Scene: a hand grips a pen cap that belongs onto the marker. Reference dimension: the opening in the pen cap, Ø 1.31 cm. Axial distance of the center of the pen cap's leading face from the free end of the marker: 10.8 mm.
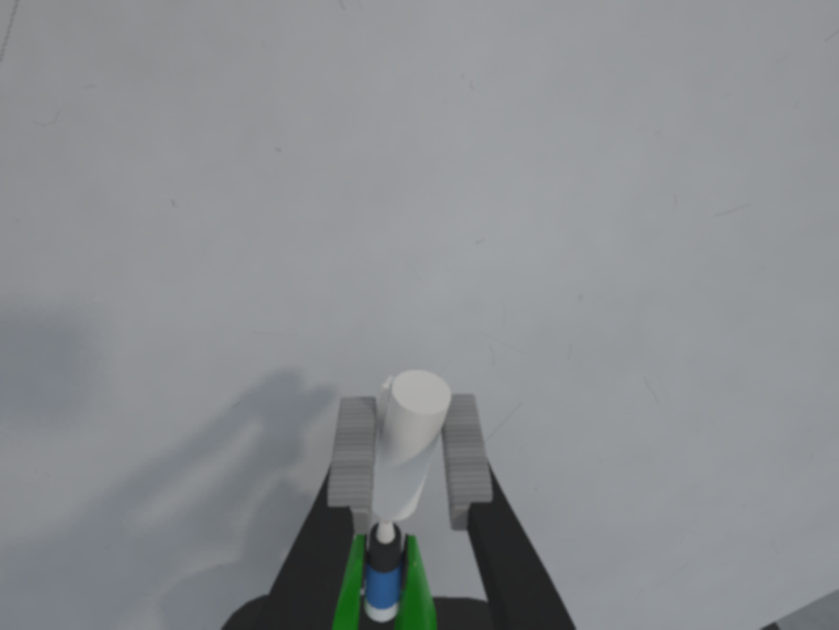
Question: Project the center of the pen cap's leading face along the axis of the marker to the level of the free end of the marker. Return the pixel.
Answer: (391, 519)

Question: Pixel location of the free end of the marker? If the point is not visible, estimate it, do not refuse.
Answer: (386, 519)

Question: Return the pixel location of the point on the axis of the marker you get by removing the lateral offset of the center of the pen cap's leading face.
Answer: (387, 498)

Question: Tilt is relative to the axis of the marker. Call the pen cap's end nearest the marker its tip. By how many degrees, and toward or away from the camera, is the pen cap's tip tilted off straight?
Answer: 4 degrees, away from the camera.

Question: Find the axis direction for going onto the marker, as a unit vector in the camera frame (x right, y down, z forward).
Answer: [-0.07, 0.84, 0.55]

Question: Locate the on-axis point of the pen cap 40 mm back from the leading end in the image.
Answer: (415, 413)

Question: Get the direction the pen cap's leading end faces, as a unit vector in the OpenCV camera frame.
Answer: [-0.19, 0.78, 0.59]

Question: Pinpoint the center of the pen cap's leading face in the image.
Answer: (392, 498)

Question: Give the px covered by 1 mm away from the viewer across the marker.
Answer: 2.7

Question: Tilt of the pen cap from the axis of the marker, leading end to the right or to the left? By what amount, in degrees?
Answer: left, 7 deg

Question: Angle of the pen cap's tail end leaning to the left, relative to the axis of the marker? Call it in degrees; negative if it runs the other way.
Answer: -7
